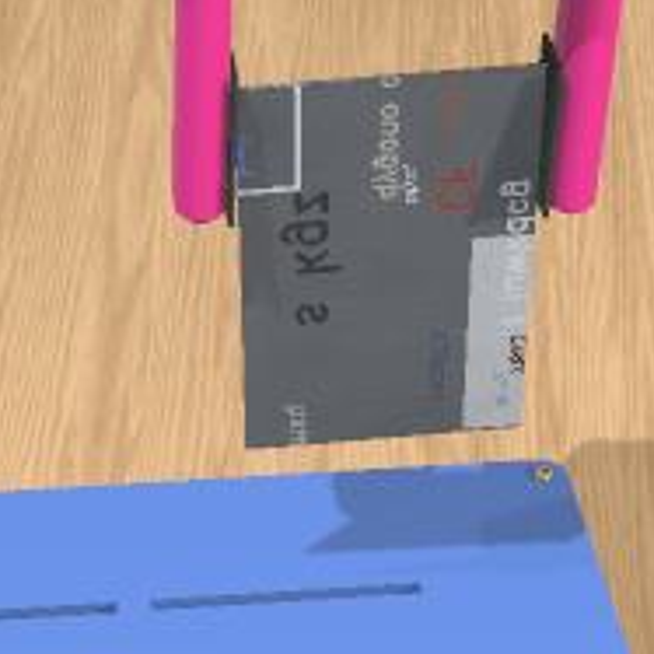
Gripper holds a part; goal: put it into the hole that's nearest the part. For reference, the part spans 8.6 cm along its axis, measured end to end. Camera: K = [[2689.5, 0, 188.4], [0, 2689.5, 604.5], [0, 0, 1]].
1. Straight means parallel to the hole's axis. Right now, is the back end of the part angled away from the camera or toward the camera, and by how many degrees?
Toward the camera, 4 degrees
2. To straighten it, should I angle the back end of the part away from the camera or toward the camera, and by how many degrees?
Away from the camera, 4 degrees
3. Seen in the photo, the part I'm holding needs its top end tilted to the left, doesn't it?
No
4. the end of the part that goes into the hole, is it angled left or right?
right
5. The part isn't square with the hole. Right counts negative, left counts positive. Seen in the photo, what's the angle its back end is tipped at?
4°
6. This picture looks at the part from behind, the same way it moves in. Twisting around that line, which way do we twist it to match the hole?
Counterclockwise.
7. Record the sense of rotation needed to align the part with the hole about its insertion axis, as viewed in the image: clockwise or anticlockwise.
anticlockwise
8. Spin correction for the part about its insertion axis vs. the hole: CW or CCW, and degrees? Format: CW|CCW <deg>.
CCW 2
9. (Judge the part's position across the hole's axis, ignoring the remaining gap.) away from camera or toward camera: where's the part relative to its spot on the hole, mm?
away from camera, 3.8 mm
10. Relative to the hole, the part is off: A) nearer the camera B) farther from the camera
B
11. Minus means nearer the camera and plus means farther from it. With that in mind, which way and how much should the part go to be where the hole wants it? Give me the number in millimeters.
-3.8 mm
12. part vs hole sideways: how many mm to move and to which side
16.1 mm, left
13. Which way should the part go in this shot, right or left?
It should go left.
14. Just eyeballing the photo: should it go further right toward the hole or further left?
It should go further left.
